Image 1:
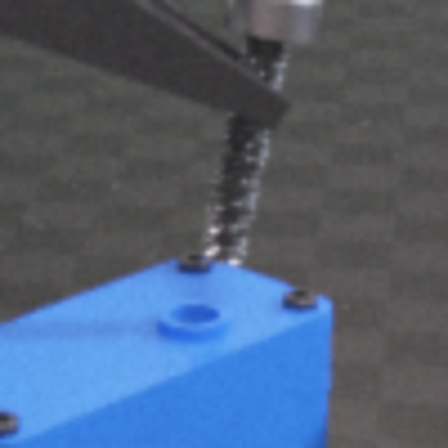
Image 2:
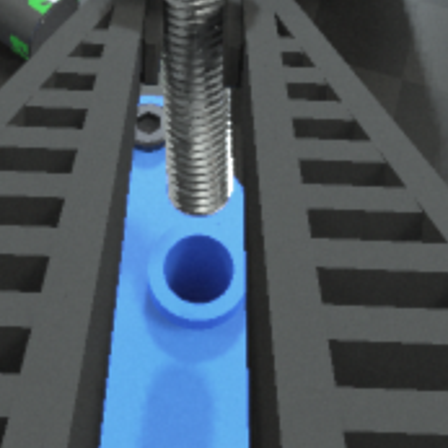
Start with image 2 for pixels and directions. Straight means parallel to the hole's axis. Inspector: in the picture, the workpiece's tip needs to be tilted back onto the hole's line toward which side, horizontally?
Left
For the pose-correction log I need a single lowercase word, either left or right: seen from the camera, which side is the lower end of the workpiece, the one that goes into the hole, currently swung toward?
right
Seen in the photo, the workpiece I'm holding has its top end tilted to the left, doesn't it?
Yes
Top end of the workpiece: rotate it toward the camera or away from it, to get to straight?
Toward
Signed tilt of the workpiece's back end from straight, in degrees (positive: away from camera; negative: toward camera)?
+11.3°
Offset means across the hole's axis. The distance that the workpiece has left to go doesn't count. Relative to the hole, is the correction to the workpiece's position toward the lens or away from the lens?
Toward the lens
